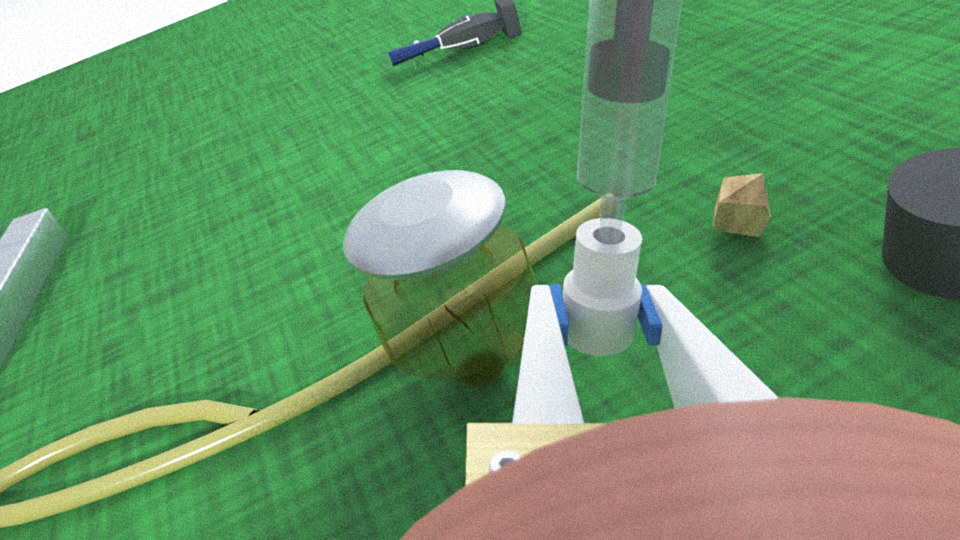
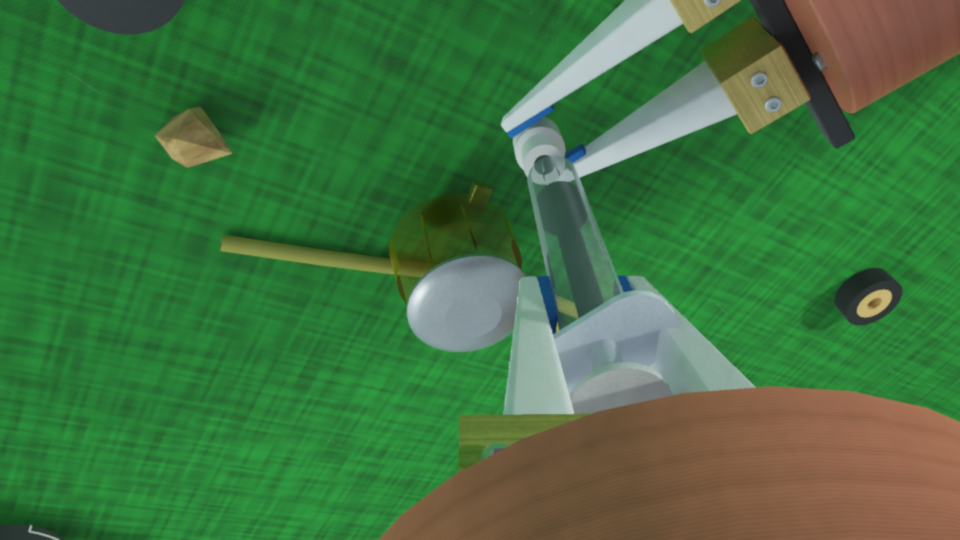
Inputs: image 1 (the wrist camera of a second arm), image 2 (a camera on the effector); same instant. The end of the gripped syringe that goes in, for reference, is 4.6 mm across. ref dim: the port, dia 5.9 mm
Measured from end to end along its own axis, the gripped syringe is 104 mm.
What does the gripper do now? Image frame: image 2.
Shift the gripped syringe 1 mm to the left. Then guide it straight in.
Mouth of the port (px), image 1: (609, 235)
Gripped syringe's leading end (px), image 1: (609, 238)
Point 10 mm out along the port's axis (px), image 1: (615, 186)
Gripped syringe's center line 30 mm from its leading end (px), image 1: (627, 74)
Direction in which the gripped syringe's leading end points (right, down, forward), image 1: [0.01, 0.81, 0.58]
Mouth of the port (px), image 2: (544, 164)
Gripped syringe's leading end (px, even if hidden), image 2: (547, 163)
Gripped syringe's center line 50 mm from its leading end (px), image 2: (572, 245)
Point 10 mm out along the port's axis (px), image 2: (548, 177)
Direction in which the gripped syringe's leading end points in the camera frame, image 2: [-0.02, -0.49, 0.87]
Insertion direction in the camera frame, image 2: [-0.02, -0.47, 0.88]
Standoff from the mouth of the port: 0 mm
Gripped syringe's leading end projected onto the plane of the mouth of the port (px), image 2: (547, 162)
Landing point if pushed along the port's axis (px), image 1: (609, 238)
